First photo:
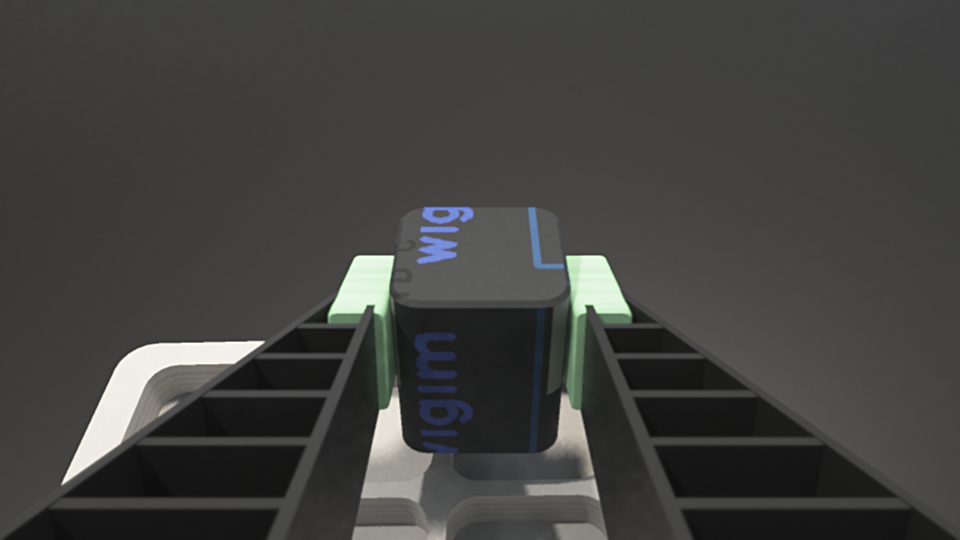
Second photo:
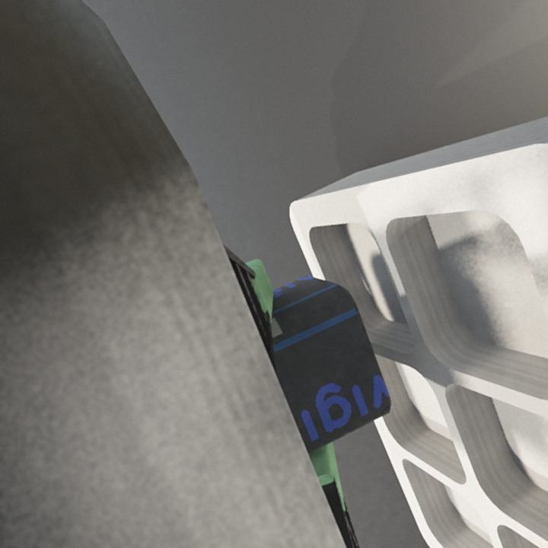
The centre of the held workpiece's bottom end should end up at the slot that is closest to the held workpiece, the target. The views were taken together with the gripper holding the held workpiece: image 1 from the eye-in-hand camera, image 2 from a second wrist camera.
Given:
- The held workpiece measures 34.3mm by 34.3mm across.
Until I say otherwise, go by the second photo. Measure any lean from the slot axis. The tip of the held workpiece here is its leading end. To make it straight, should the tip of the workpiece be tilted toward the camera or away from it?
The tip should be tilted 6° away from the camera.
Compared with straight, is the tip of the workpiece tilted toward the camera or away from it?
The tip is tilted 6° toward the camera.
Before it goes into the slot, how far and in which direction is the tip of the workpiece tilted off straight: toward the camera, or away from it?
6° toward the camera
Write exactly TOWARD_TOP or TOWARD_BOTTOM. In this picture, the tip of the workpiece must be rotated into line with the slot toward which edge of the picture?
TOWARD_TOP
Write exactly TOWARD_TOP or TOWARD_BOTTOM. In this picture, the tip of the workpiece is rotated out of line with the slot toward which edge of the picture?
TOWARD_BOTTOM
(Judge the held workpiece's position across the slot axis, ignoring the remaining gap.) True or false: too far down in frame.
True
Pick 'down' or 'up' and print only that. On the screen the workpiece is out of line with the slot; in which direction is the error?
down
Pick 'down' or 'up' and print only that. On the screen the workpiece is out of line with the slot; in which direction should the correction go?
up
